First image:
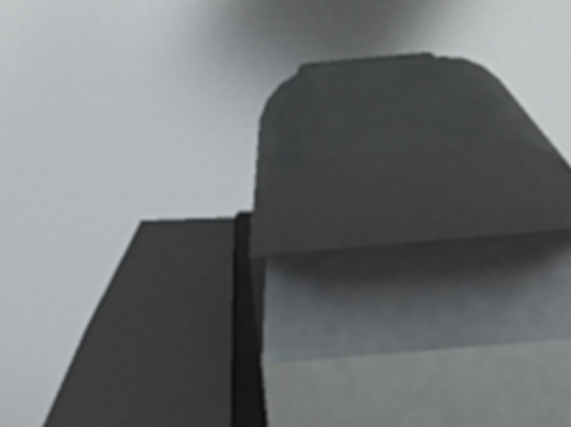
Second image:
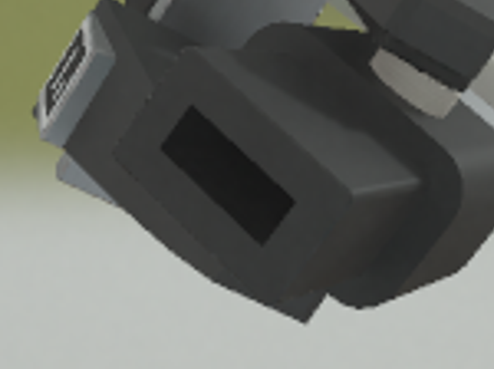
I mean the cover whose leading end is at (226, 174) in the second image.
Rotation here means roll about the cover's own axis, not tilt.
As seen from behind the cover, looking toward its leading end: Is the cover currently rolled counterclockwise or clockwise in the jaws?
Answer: counterclockwise
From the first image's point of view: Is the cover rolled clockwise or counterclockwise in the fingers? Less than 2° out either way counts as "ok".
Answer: counterclockwise
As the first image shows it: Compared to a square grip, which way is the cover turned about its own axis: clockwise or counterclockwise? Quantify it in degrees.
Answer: counterclockwise, 3°
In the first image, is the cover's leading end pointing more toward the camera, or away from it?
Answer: away
